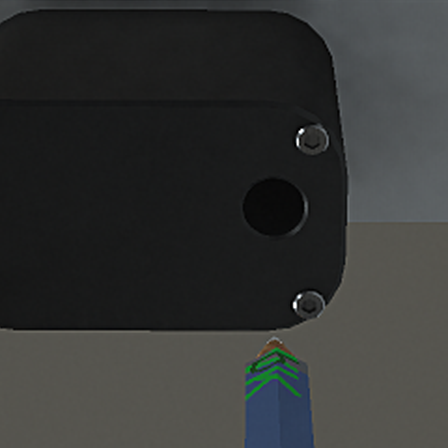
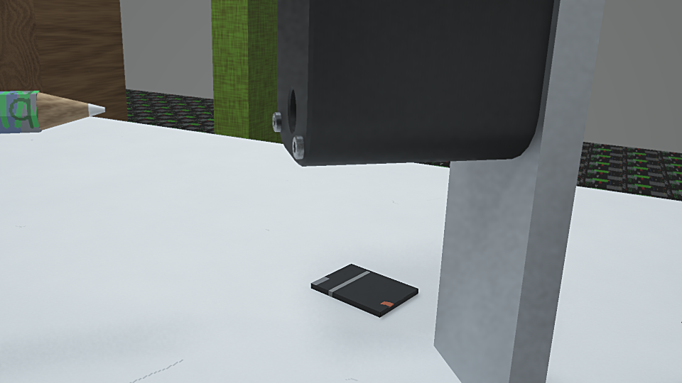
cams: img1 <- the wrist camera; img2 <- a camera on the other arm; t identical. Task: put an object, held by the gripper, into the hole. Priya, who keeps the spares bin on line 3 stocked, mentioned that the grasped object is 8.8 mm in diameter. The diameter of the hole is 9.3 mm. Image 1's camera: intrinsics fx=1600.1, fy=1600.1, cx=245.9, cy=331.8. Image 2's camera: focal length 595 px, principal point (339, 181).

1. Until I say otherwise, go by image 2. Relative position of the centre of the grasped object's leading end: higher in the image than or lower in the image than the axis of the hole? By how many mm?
higher, 0.5 mm
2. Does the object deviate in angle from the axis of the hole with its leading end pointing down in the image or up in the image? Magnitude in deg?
up, 1°
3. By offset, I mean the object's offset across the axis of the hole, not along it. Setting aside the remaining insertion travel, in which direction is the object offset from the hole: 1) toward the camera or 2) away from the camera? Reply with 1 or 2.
2
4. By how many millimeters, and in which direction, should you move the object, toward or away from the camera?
2.6 mm toward the camera
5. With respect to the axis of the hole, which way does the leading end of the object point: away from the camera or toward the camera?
away
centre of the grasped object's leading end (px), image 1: (274, 339)
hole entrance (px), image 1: (273, 208)
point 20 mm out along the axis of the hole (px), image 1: (274, 263)
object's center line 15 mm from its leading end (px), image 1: (276, 390)
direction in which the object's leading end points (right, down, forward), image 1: [0.00, -0.40, 0.91]
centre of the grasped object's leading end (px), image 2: (104, 109)
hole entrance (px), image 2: (291, 110)
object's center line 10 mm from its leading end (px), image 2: (51, 111)
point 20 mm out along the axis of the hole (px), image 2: (197, 111)
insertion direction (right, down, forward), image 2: [0.97, -0.04, 0.26]
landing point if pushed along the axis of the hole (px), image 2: (289, 107)
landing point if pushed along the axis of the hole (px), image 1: (273, 225)
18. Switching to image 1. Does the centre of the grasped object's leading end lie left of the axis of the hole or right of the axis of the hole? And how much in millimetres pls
left, 0.1 mm
